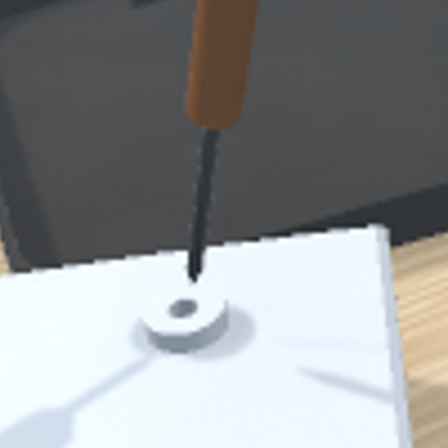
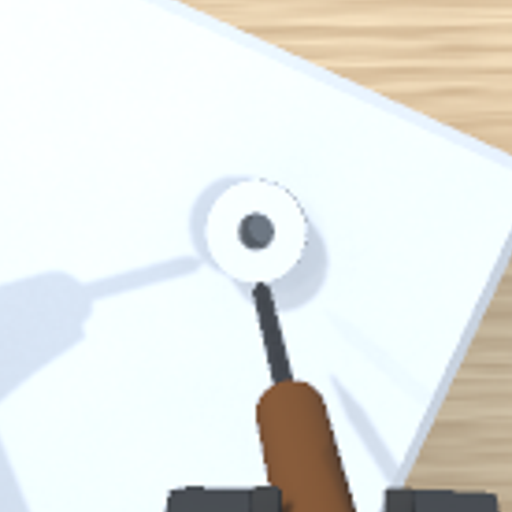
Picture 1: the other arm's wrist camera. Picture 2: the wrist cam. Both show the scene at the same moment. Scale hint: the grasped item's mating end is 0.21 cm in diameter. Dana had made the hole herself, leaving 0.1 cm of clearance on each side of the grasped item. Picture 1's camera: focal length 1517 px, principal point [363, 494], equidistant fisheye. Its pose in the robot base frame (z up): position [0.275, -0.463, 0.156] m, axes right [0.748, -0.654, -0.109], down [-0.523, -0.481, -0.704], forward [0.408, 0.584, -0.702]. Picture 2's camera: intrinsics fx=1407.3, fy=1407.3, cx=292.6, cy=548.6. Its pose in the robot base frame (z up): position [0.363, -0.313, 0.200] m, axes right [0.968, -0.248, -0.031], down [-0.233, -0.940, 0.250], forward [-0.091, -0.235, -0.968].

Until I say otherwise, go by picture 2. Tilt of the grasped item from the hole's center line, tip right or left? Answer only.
left
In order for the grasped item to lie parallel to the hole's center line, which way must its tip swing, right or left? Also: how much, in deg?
8° right
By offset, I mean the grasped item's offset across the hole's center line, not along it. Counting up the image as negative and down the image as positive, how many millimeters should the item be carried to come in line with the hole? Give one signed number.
-5.2 mm
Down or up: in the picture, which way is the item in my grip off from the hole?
down
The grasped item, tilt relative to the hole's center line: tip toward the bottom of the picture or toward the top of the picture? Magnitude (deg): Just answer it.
18° up
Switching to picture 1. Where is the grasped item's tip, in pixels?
[192, 284]
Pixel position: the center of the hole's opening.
[183, 307]
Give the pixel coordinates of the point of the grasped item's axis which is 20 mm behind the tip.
[205, 178]
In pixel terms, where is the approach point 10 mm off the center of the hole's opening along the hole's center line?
[169, 248]
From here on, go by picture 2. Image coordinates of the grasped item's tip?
[259, 282]
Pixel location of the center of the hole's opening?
[256, 232]
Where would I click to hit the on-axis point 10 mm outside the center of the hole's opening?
[250, 235]
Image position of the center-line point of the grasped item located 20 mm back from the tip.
[277, 359]
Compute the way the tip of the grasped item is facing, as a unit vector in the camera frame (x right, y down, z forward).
[-0.11, -0.54, 0.83]
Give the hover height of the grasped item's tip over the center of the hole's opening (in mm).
7.0
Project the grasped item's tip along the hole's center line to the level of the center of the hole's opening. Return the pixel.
[262, 278]
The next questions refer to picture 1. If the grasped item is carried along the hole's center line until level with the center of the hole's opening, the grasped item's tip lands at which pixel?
[202, 325]
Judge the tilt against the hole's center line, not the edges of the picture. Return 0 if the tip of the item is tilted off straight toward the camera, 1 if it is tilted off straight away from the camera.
1
